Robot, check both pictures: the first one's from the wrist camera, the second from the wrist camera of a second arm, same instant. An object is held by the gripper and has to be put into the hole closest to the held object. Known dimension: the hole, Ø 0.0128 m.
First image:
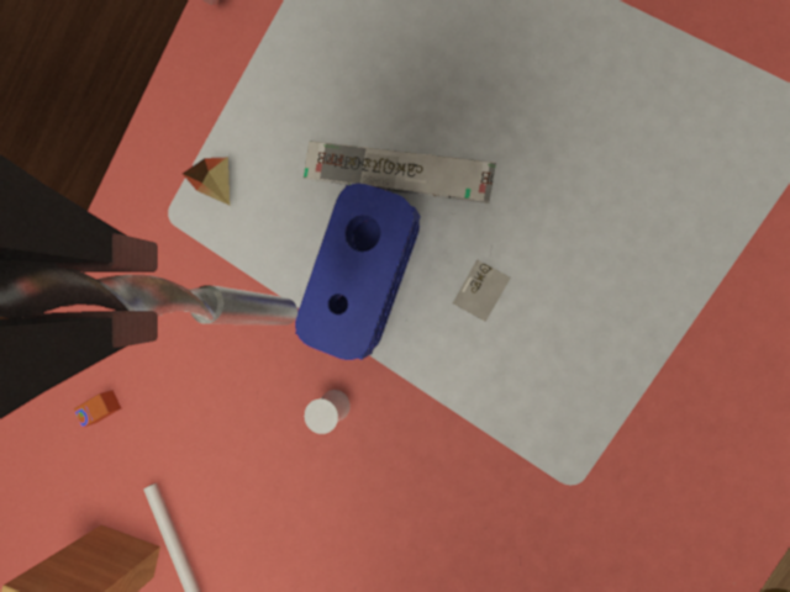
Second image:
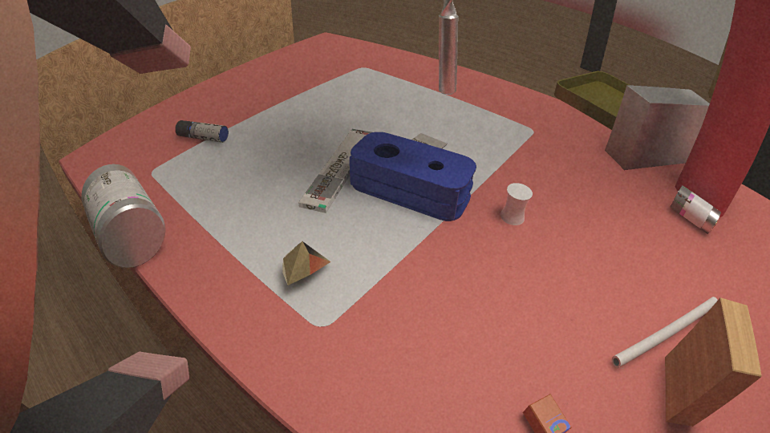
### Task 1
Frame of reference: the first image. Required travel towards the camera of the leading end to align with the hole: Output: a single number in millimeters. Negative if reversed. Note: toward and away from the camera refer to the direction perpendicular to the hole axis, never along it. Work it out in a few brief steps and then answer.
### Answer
The first image: leading end at [285, 311], hole at [337, 304]
The second image: leading end at [447, 91], hole at [435, 165]
Let g be the gap along the axis, d the offset away from the first image's camera, and s the offset downward in the first image
s ≈ 2.2 mm
In the first image it looks 22.8 mm out along the axis: 0.3 g + 0.95 d - 0.01 s = 22.8
In the second image it looks 52.6 mm out along the axis: 0.82 g - 0.57 d + 0.05 s = 52.6
Solving: g = 66.2 mm, d = 3.1 mm
Answer: 3.1
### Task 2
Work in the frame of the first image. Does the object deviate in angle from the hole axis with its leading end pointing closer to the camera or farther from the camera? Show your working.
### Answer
Leading end at [285, 311]
50 mm back along its center line: [216, 305]
If it were straight, that would be at [221, 316]
The difference has a component of 5.1 px farther from the camera
At about 2.82 px/mm, that's 5.1 / 2.82 = 1.8 mm
Its tail end leans asin(1.8 / 50) = 2° that way, so its leading end points closer to the camera
Answer: closer
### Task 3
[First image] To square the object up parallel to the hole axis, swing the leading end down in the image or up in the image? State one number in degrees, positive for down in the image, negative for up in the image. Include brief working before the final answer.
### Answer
Leading end at [285, 311]
50 mm back along its center line: [216, 305]
If it were straight, that would be at [221, 316]
The difference has a component of 11.5 px up in the image
At about 3.06 px/mm, that's 11.5 / 3.06 = 3.8 mm
Its tail end leans asin(3.8 / 50) = 4° that way, so its leading end points down in the image
Answer: -4
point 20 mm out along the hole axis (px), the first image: [326, 304]
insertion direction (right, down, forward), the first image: [0.16, 0.00, 0.99]
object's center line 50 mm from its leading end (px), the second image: [448, 23]
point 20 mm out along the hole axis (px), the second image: [438, 144]
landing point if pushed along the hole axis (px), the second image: [438, 168]
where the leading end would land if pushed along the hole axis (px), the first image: [332, 308]
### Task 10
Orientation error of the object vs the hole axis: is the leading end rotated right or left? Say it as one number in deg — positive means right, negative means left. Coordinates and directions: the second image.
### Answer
4
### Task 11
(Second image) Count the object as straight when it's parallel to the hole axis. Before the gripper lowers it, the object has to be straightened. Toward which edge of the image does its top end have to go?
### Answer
Right
